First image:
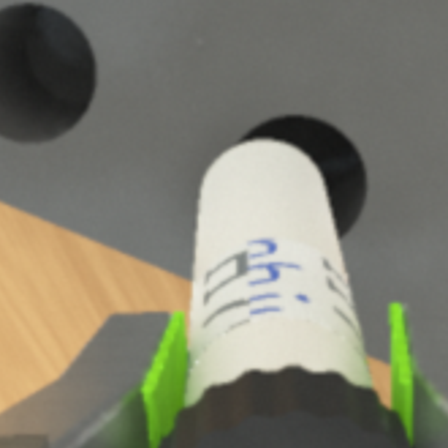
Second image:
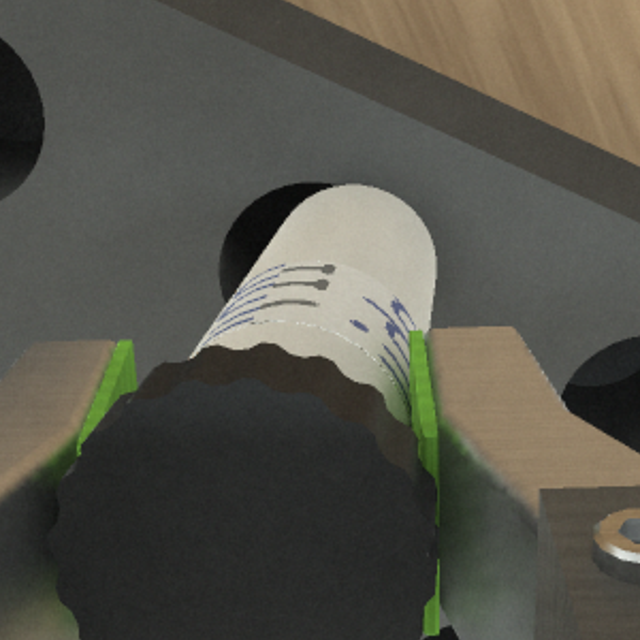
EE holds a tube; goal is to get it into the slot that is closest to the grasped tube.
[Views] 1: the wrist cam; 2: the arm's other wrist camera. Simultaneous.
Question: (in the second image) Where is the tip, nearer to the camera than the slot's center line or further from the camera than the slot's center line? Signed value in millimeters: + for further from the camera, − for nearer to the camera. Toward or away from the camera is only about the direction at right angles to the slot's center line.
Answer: -2
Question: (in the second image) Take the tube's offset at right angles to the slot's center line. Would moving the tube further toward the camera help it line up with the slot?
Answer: No
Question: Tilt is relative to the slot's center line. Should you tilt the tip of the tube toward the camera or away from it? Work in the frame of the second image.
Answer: toward
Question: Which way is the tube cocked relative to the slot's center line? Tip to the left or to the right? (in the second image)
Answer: Right
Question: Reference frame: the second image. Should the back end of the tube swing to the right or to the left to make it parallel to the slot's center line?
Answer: Right
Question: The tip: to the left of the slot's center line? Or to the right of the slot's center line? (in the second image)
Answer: Right
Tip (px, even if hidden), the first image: [262, 198]
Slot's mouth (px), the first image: [295, 185]
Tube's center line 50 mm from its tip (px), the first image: [274, 339]
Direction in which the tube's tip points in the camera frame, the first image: [-0.08, -0.51, 0.86]
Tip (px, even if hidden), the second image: [354, 265]
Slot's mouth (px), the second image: [312, 273]
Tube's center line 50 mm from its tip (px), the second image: [306, 389]
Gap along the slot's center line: 2 mm
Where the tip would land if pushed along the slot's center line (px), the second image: [354, 261]
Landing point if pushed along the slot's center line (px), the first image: [263, 195]
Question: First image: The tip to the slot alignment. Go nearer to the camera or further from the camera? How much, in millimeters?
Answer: Nearer, 3 mm
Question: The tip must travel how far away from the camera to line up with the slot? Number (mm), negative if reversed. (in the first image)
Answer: -3
